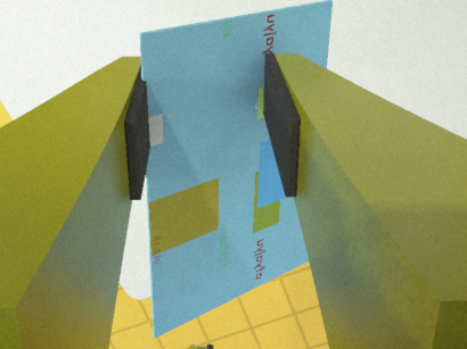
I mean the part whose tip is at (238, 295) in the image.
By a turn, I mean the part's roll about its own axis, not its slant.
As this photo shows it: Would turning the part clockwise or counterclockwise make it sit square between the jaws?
Clockwise
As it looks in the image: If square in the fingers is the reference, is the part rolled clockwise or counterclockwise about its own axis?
Counterclockwise
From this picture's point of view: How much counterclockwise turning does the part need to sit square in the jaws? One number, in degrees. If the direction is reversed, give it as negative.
-30
